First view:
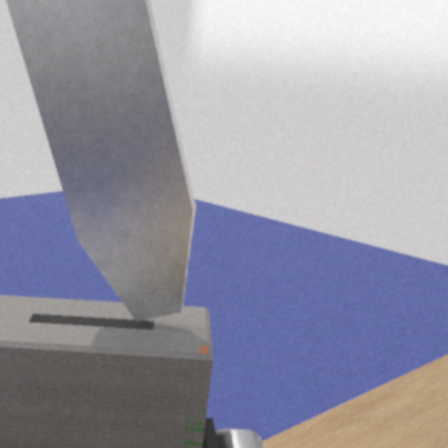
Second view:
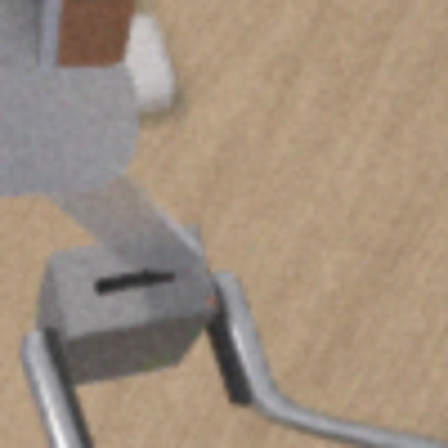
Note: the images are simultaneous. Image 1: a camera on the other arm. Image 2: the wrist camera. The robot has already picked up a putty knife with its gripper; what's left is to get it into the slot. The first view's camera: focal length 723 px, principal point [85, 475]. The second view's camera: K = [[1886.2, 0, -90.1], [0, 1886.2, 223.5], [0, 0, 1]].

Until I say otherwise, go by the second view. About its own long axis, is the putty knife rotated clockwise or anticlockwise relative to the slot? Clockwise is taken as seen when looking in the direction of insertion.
Clockwise
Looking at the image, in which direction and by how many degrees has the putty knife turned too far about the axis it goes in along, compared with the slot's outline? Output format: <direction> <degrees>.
clockwise 11
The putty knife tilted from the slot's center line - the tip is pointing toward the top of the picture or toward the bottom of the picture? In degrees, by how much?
Up, 1°
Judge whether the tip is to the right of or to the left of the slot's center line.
Right
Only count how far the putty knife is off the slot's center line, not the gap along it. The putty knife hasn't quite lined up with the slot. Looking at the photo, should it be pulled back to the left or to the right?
It should be pulled back to the left.
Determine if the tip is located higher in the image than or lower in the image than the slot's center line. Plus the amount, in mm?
Higher, 1 mm
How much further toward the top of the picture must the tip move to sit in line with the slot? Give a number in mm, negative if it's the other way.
-1
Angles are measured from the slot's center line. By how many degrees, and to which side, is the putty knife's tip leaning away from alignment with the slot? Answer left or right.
19 degrees, right
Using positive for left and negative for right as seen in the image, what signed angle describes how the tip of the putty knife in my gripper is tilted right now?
-19°
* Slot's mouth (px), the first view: [91, 321]
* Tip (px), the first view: [159, 315]
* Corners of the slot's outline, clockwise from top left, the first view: [32, 313], [154, 320], [153, 330], [28, 322]
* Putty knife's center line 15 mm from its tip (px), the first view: [111, 134]
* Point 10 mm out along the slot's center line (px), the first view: [95, 202]
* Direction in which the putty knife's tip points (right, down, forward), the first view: [0.29, 0.85, 0.43]
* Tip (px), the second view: [176, 268]
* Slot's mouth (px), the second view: [134, 280]
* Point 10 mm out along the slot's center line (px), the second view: [141, 263]
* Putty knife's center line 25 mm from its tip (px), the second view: [134, 229]
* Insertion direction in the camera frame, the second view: [0.01, 0.24, 0.97]
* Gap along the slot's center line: 1 mm
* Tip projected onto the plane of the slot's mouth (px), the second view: [175, 270]
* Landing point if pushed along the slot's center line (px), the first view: [158, 324]
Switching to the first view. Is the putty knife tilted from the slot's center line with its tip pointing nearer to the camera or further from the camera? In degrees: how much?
Nearer, 4°
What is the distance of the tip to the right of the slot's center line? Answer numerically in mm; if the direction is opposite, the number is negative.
6
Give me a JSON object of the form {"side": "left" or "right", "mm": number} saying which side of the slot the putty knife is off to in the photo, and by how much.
{"side": "right", "mm": 6}
